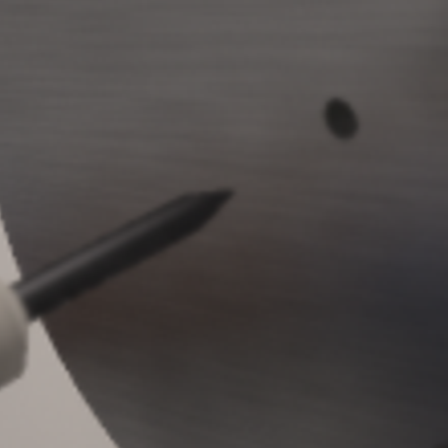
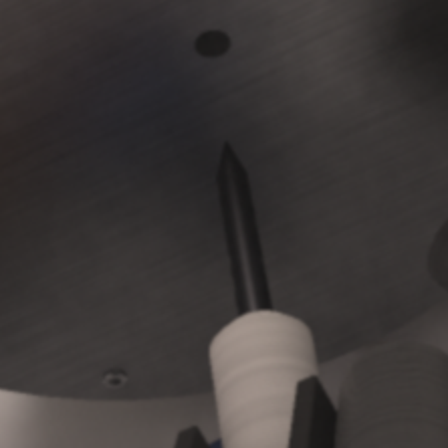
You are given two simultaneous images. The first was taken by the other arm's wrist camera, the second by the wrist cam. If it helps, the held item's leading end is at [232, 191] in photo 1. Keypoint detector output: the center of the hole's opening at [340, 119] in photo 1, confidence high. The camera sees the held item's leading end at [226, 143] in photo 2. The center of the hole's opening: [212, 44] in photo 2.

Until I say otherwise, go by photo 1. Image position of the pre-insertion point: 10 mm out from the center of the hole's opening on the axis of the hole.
[277, 151]

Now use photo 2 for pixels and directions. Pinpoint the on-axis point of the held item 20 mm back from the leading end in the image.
[247, 266]

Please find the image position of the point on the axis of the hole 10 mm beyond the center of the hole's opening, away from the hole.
[221, 95]

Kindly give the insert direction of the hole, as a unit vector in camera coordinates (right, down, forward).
[-0.21, -0.72, 0.66]

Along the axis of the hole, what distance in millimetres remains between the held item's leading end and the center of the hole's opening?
15.9 mm

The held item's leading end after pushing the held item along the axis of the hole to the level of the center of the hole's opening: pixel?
[211, 59]

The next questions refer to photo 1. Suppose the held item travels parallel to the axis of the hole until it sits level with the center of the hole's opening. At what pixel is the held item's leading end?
[335, 138]

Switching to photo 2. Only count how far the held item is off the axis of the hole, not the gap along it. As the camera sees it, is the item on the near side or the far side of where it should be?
the far side

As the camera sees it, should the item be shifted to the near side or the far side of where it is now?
the near side

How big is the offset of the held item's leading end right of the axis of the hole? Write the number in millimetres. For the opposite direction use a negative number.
-0.5
